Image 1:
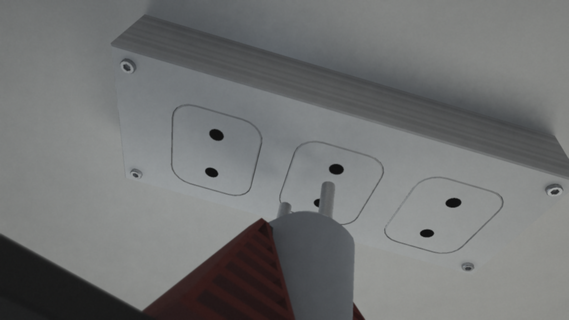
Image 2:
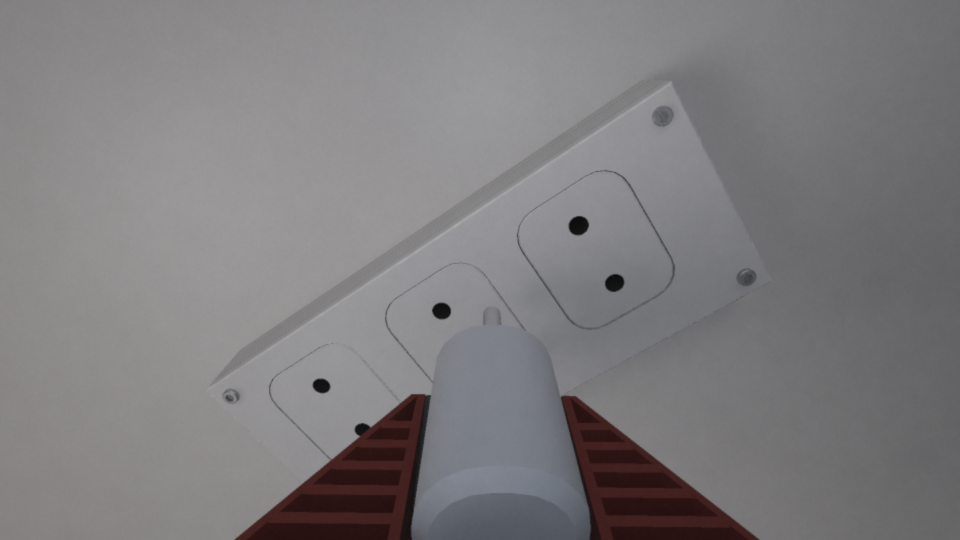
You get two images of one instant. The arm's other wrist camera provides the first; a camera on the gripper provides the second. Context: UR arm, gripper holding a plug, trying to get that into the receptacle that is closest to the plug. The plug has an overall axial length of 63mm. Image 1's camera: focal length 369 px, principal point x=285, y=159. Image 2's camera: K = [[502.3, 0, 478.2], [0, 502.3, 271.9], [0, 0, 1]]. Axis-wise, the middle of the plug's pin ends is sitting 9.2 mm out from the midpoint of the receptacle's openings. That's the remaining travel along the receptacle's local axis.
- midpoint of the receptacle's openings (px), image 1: x=328, y=187
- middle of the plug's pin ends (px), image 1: x=306, y=195
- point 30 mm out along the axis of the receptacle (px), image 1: x=320, y=258
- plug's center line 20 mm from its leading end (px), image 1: x=298, y=244
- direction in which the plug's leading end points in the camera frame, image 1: [0.16, -0.66, 0.73]
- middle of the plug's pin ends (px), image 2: x=490, y=346
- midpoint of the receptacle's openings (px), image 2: x=461, y=336
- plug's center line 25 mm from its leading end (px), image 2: x=493, y=406
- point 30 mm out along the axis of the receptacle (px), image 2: x=457, y=403
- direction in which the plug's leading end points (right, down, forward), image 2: [0.00, -0.37, 0.93]
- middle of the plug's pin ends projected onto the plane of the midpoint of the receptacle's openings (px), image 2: x=490, y=329
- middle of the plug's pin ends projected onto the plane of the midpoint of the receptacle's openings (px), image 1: x=309, y=176

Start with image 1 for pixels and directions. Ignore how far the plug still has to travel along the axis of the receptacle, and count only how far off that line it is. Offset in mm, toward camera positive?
4.0 mm

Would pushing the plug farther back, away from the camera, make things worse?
No

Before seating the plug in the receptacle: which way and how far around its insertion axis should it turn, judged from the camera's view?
counterclockwise 35°

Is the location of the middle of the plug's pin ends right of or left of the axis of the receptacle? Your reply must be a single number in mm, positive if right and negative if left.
-7.1

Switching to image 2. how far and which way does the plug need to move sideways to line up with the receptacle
7.8 mm left

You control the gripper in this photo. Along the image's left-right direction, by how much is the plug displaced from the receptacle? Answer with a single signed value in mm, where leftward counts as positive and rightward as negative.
-7.8 mm
